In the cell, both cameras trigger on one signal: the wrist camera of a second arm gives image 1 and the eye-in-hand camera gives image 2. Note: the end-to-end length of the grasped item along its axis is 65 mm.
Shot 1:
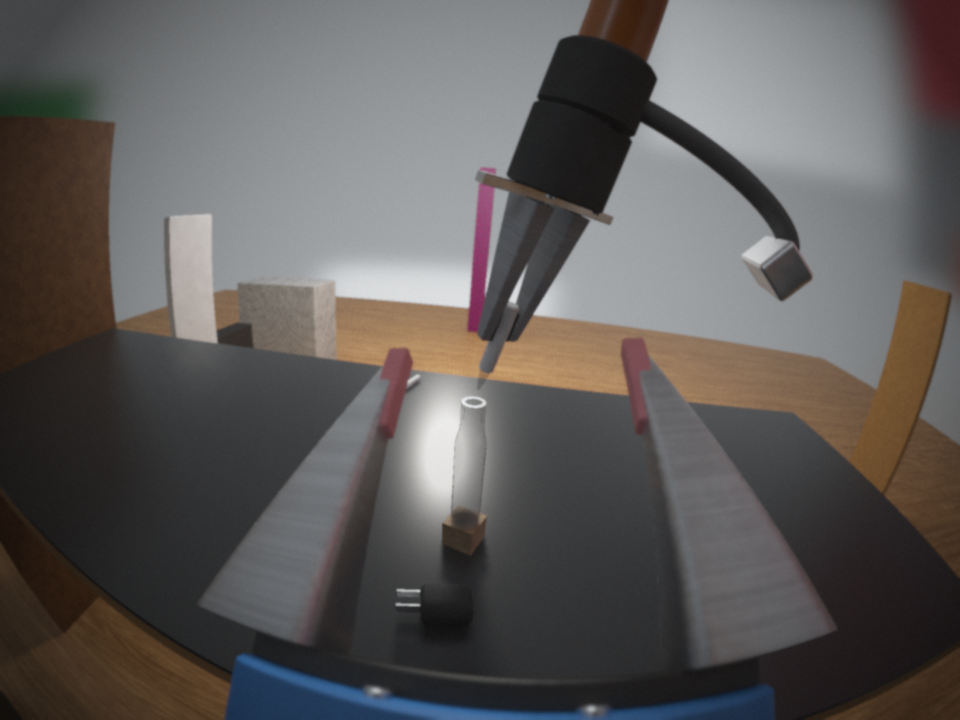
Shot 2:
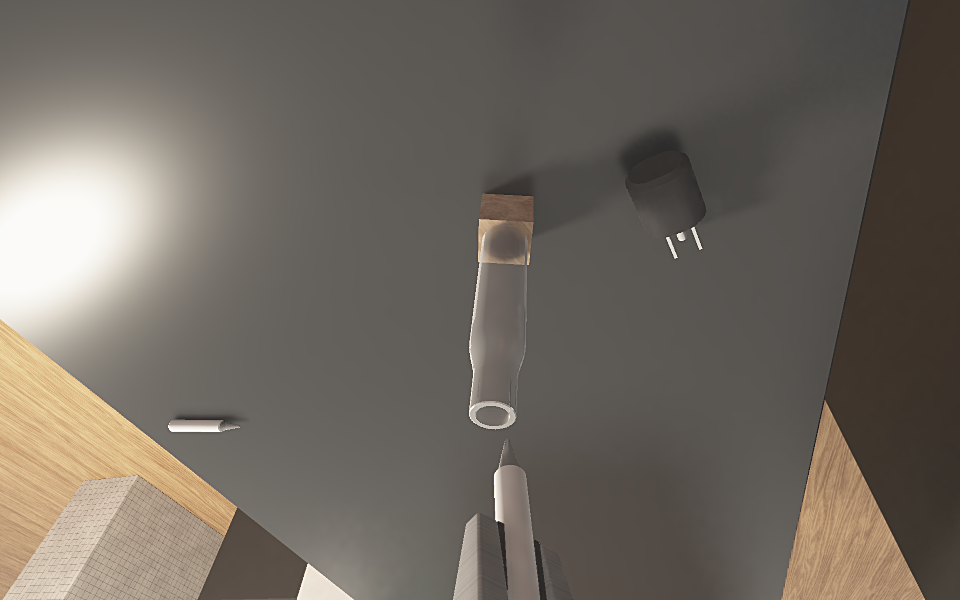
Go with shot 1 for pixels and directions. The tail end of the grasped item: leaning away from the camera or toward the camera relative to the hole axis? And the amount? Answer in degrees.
toward, 11°

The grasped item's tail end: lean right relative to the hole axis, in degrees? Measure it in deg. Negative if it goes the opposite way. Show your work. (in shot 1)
Leading end at (477, 389)
50 mm back along its center line: (503, 325)
If it were straight, that would be at (483, 316)
The difference has a component of 19.6 px right
At about 1.6 px/mm, that's 19.6 / 1.6 = 12.2 mm
Its tail end leans asin(12.2 / 50) = 14° that way, so its leading end points left
Answer: 14

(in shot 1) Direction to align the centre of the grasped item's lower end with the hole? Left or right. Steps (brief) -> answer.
Leading end at (477, 389), hole at (473, 402)
Gap along the axis ≈ 12.9 mm
Pushed straight in, it lands at (476, 406)
Its miss has a component of 3.0 px right
Scale that way ≈ 1.44 px/mm
Offset = 3.0 / 1.44 = 2.1 mm
Answer: left

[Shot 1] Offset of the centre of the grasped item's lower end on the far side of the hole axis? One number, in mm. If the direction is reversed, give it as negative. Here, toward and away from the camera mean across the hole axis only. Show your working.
Shot 1: leading end at (477, 389), hole at (473, 402)
Shot 2: leading end at (507, 440), hole at (492, 416)
Let g be the gap along the axis, d the offset away from shot 1's camera, and s the offset to the right in shot 1
s ≈ 2.1 mm
In shot 1 it looks 8.7 mm out along the axis: 0.91 g + 0.42 d = 8.7
In shot 2 it looks 5.7 mm across the axis (right is positive): -0.91 d - 0.42 s = 5.7
Solving: g = 12.9 mm, d = -7.2 mm
Answer: -7.2

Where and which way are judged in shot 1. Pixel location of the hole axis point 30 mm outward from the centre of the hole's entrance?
(477, 361)

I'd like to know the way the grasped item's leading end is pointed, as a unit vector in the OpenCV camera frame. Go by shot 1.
[-0.32, 0.82, 0.48]

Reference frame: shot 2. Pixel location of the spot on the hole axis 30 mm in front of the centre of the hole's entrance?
(487, 492)

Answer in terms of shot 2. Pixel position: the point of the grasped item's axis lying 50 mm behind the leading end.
(516, 568)

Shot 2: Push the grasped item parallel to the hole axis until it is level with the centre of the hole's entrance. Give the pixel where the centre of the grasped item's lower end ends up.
(508, 409)
